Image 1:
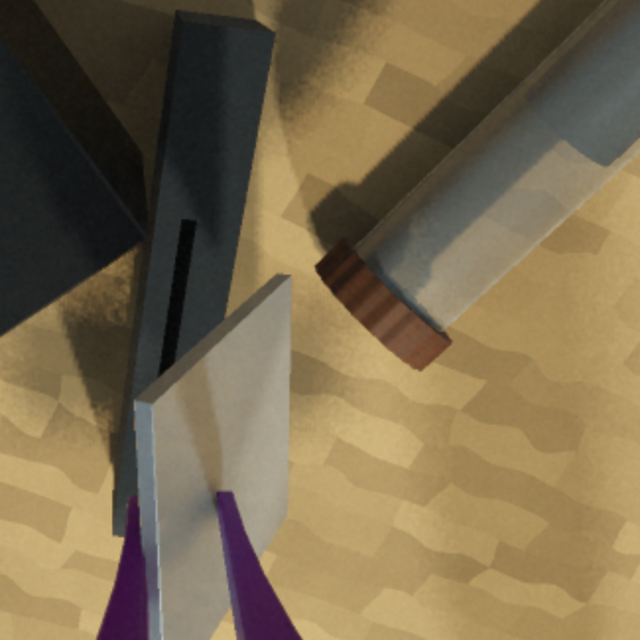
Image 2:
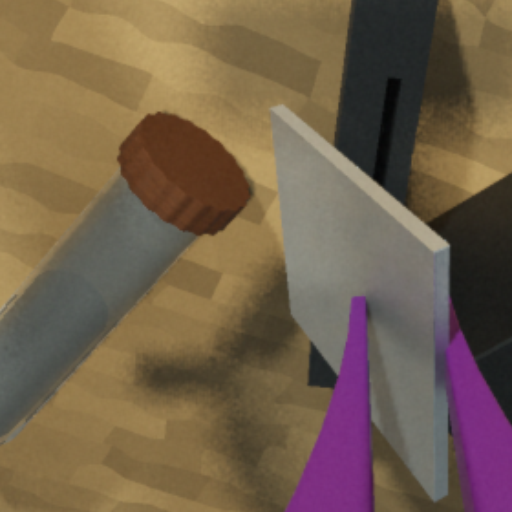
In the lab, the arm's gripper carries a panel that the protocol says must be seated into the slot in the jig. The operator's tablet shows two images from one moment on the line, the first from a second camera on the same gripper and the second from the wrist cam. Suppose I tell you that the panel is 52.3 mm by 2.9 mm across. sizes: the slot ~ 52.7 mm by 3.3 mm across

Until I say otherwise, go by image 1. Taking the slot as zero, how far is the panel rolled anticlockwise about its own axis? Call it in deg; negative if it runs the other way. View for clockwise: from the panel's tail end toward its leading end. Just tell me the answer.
10
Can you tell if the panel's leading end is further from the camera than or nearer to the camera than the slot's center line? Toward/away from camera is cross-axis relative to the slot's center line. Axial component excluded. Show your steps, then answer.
Image 1: leading end at (282,398), slot at (171,332)
Image 2: leading end at (286,215), slot at (379,178)
Let g be the gap along the axis, d the offset away from image 1's camera, and s the offset to the right in image 1
s ≈ 19.3 mm
In image 1 it looks 15.6 mm out along the axis: 0.44 g + 0.89 d - 0.11 s = 15.6
In image 2 it looks 6.2 mm out along the axis: 0.47 g - 0.87 d + 0.14 s = 6.2
Solving: g = 23.1 mm, d = 8.5 mm
=> Further
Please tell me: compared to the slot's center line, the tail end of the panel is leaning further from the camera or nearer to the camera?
Nearer
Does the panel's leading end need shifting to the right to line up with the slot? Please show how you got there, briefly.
Leading end at (282,398), slot at (171,332)
Gap along the axis ≈ 23.0 mm
Pushed straight in, it lands at (265,346)
Its miss has a component of 87.4 px to the right
Scale that way ≈ 4.52 px/mm
Offset = 87.4 / 4.52 = 19.3 mm
=> No
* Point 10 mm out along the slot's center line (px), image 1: (174,353)
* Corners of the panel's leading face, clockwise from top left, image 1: (277,272), (291,274), (288,513), (274,510)
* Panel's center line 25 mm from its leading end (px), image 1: (234,459)
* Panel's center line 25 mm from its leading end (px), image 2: (343,277)
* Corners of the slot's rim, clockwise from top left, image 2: (387,77), (401,78), (372,270), (359,268)
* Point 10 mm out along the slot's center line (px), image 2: (381,199)
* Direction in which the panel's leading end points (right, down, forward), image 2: [-0.50, -0.35, 0.79]
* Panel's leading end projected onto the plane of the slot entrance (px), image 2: (293,166)
